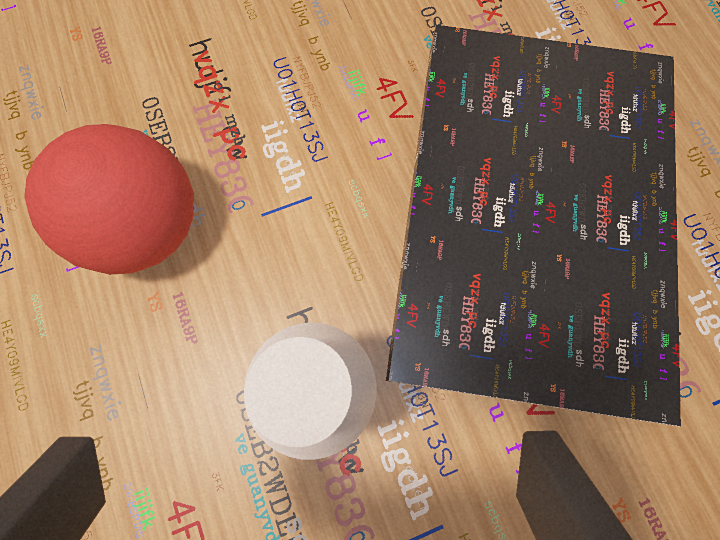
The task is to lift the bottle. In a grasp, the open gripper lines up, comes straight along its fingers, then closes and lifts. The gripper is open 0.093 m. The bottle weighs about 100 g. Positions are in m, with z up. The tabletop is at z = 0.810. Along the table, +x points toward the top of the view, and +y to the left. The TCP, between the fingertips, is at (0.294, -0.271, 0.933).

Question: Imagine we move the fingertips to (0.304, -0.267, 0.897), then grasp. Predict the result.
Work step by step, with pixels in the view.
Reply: Open fingertips: (160, 410) and (462, 406)
Their height above the table: 0.087 m
Way in: clear.
The fingers overlap it by 0.024 m from their tips.
Width at the pads: 0.027 m
Once gripped, the pads press on it head-on.
Weight: about 100 g
Center of mass: (317, 387)
The pads can hold that.
Answer: It's held firmly, and lifts cleanly.
